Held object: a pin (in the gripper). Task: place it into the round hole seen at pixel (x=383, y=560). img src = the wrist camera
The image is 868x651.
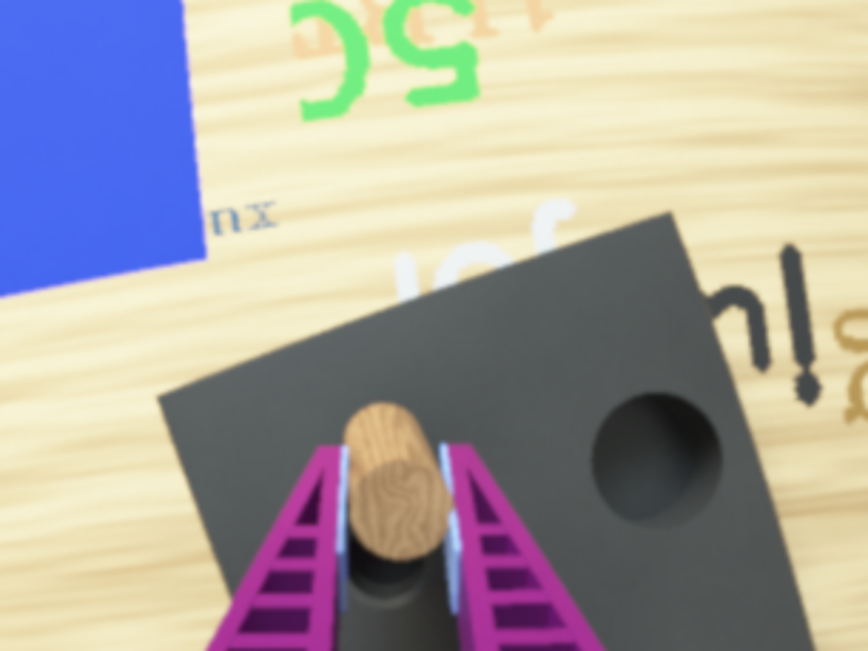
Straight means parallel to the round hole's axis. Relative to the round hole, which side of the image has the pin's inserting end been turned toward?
Left
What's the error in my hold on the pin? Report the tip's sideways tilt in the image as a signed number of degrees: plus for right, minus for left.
-5°
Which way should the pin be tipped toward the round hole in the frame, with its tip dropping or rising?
dropping
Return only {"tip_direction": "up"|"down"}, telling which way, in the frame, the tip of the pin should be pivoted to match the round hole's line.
{"tip_direction": "down"}
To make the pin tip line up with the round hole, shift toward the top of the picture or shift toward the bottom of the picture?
down
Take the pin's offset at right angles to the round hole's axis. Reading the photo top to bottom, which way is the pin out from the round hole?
Toward the top
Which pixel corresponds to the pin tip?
[383, 442]
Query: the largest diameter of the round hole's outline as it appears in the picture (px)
82
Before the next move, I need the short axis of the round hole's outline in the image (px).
80
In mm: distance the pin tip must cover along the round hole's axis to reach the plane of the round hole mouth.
Unclear when looking along the axis: probably 0 to 11 mm. A look from the side would settle it.
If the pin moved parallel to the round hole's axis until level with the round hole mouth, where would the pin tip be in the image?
[384, 442]
